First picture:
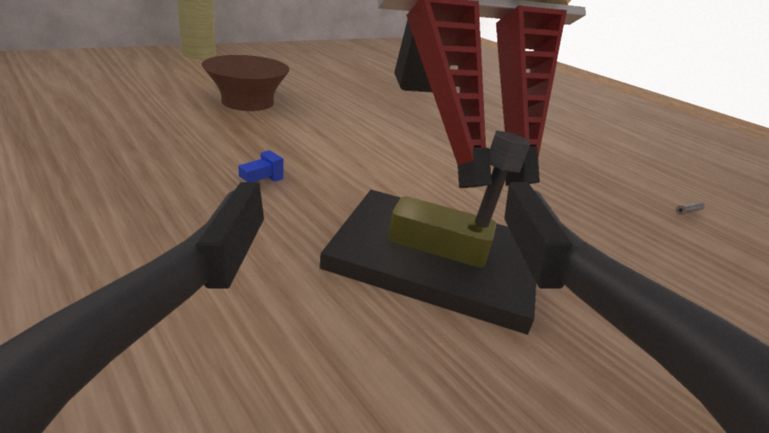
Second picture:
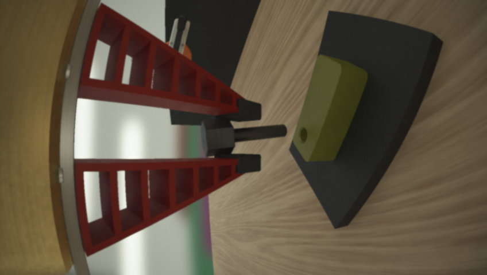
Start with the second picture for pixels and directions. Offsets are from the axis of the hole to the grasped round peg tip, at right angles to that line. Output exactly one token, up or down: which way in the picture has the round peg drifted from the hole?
up
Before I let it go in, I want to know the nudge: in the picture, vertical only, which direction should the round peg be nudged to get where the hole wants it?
Down
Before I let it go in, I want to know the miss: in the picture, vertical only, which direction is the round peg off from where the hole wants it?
Up
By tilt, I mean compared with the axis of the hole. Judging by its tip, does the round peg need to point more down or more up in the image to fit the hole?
down
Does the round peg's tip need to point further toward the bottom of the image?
Yes
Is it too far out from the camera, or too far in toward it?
Too far out from the camera, 10.1 mm.
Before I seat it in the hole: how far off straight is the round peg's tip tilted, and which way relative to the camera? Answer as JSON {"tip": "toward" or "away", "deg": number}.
{"tip": "away", "deg": 5}
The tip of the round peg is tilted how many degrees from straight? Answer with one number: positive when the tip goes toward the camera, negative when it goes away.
-5°
